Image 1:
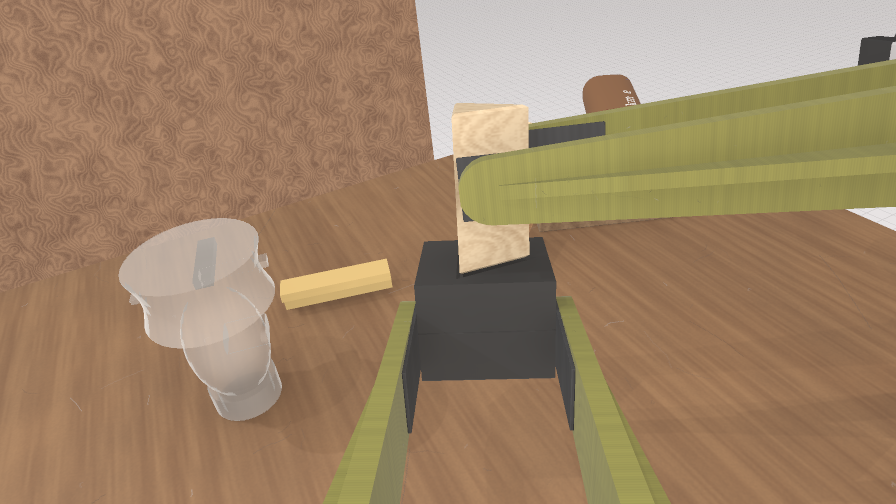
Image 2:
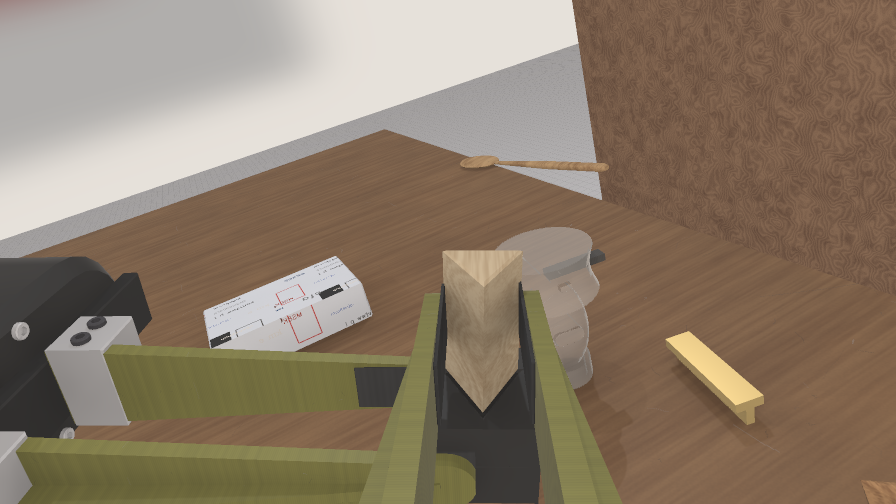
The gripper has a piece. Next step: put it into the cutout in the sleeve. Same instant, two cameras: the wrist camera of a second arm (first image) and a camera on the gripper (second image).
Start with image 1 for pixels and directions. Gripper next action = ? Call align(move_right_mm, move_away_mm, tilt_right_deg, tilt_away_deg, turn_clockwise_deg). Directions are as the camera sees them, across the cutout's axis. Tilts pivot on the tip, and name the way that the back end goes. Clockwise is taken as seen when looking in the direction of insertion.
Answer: align(0.0, 0.0, 0, 0, 0)
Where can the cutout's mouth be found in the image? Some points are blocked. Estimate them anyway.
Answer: x=483, y=259
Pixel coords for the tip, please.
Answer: x=483, y=258
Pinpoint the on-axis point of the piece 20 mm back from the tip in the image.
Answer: x=480, y=174
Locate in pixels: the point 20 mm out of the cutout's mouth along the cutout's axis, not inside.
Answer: x=480, y=175
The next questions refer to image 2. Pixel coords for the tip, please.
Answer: x=481, y=384
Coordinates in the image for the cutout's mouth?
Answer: x=482, y=384
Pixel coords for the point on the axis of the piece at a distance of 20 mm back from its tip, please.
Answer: x=482, y=315
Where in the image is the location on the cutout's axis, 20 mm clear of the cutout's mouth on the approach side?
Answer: x=482, y=316
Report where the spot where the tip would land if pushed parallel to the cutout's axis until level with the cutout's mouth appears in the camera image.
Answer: x=481, y=384
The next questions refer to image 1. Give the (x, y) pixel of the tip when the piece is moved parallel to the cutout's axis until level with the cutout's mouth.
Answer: x=483, y=259
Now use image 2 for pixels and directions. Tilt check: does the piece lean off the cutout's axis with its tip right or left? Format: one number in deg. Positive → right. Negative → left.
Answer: 0
